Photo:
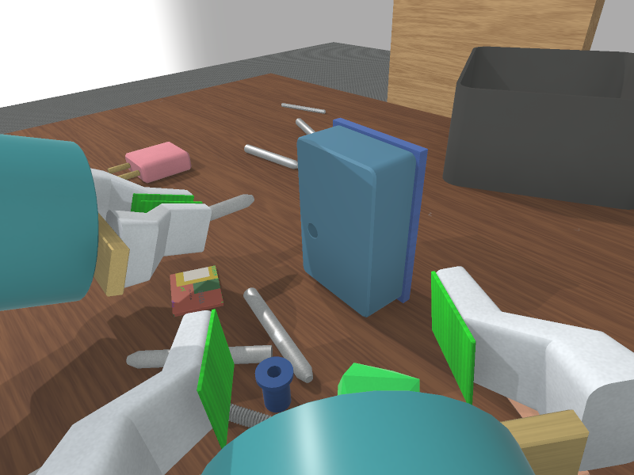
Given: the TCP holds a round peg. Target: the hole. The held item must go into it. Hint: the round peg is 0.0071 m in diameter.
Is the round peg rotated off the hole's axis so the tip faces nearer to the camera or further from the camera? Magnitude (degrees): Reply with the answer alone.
0°

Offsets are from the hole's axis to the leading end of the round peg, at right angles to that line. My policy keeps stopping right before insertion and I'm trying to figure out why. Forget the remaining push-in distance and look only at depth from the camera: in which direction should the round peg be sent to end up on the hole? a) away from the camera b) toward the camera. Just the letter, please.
b

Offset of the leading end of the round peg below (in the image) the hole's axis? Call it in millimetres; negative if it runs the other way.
-26.7

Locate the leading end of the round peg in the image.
[252, 198]

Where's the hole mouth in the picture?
[312, 230]

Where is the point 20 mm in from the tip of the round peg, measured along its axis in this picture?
[218, 210]

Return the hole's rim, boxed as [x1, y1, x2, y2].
[307, 223, 317, 238]

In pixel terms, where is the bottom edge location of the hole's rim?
[315, 238]

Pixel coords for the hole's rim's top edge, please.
[309, 223]

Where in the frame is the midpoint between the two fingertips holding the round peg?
[194, 220]

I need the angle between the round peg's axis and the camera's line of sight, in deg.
65°

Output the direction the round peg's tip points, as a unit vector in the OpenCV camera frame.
[0.78, -0.36, 0.51]

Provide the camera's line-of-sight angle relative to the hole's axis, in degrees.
60°

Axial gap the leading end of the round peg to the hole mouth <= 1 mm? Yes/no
no

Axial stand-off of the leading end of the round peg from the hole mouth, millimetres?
6.7 mm

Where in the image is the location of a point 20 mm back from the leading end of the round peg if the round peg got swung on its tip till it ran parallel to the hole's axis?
[218, 210]

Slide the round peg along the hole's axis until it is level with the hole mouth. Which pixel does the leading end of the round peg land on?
[263, 194]

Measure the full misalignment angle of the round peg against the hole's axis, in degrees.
0°
